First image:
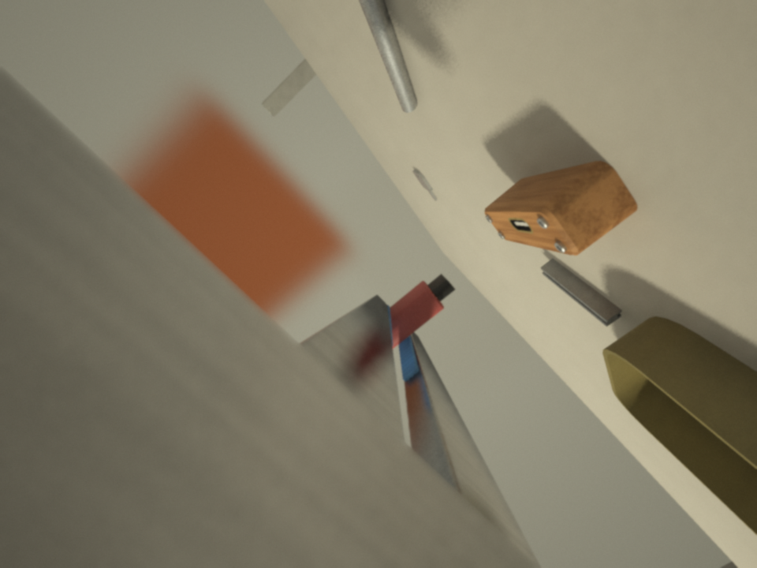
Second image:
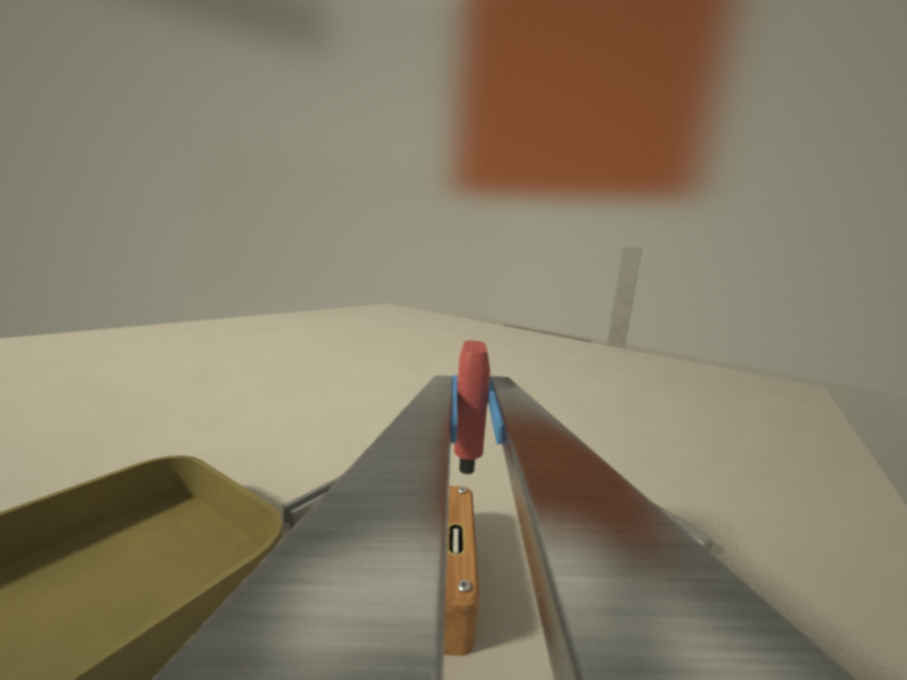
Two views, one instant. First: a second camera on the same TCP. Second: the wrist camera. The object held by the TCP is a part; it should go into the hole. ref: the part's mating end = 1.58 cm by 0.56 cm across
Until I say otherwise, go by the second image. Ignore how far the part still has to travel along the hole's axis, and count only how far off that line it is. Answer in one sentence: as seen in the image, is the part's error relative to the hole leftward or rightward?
Its error is rightward.
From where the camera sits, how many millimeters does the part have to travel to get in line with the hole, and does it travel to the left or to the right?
1.7 mm, to the left
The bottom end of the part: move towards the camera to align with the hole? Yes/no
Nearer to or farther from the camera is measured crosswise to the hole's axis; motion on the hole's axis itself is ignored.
no
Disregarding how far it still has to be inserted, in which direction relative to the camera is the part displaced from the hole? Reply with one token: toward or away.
toward
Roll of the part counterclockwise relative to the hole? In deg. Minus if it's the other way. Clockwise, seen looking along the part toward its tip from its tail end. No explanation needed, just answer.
0
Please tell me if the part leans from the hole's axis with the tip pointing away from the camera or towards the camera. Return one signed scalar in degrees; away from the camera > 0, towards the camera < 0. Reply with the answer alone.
0
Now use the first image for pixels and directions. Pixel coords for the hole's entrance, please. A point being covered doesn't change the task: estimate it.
[520, 225]
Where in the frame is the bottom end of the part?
[448, 281]
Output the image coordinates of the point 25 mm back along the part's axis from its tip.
[401, 318]
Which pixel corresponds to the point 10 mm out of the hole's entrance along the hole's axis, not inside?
[499, 241]
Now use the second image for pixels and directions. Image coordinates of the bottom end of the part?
[466, 462]
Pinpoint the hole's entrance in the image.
[456, 538]
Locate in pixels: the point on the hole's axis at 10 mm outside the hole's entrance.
[457, 517]
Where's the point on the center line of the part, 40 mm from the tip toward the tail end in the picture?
[474, 360]
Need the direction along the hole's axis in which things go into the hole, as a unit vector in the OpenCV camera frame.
[-0.07, 0.97, 0.23]
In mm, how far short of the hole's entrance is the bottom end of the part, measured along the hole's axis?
36.4 mm
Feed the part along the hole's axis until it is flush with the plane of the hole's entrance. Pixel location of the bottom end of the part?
[459, 544]
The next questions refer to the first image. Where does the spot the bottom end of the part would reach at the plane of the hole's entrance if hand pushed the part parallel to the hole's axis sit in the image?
[521, 222]
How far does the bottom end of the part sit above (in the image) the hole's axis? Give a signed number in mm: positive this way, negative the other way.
+0.4
